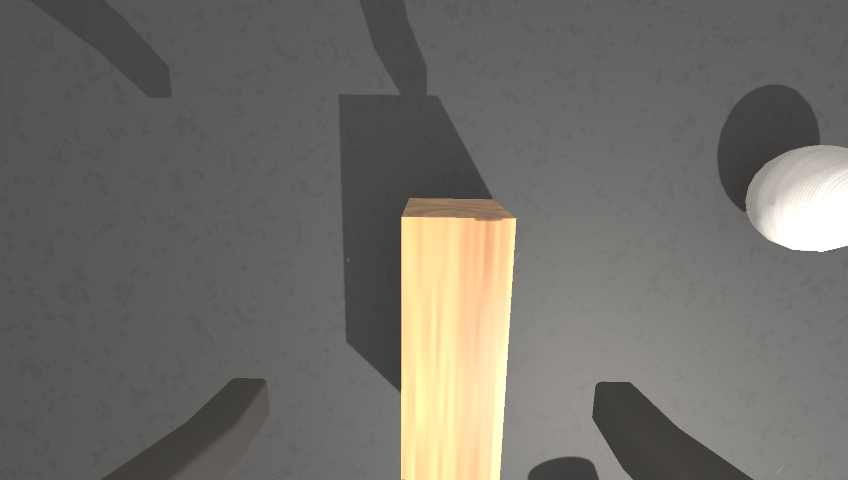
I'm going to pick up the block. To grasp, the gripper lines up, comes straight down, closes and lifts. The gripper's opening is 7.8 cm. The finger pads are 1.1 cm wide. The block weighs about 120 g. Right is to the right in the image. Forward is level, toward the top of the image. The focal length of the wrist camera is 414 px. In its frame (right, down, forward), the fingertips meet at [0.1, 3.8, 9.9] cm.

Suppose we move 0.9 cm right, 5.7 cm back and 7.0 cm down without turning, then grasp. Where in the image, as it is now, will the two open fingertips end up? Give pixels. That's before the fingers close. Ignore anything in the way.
[360, 419] and [540, 422]

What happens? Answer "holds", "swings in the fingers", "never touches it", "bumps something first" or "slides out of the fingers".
holds

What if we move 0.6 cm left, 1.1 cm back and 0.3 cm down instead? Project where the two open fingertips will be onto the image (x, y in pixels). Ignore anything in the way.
[254, 429] and [561, 433]

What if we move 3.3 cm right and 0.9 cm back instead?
[404, 432] and [726, 435]

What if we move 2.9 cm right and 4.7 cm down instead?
[403, 320] and [627, 321]

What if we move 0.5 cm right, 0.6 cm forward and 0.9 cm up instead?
[274, 400] and [636, 404]

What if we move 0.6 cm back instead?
[270, 420] and [591, 424]

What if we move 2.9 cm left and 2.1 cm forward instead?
[137, 318] and [475, 320]

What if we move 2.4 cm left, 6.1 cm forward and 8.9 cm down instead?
[280, 141] and [467, 141]
